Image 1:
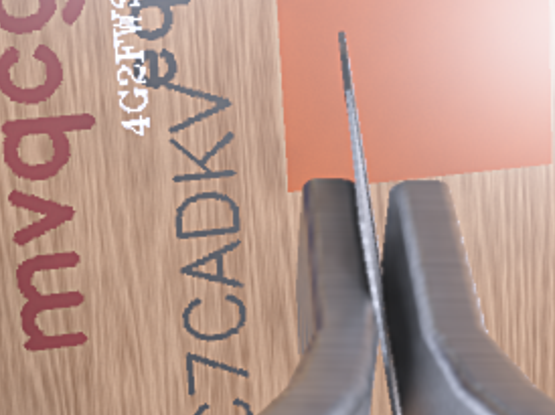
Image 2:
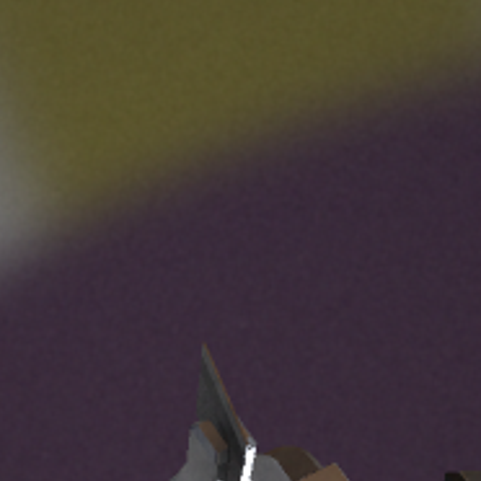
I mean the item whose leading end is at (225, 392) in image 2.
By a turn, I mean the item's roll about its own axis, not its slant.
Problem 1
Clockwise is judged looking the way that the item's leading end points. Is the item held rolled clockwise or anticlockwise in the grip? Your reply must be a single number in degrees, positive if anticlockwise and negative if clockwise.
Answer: 12.1

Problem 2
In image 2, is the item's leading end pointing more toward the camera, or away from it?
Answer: toward

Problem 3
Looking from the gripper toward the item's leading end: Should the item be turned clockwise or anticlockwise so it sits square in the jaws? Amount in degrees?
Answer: 12.1° clockwise

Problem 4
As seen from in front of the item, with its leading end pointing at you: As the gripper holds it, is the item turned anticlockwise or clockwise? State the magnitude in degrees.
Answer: 12.1° clockwise

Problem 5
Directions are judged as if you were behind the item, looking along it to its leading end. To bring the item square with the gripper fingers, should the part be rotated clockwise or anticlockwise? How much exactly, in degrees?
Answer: 12.1° clockwise
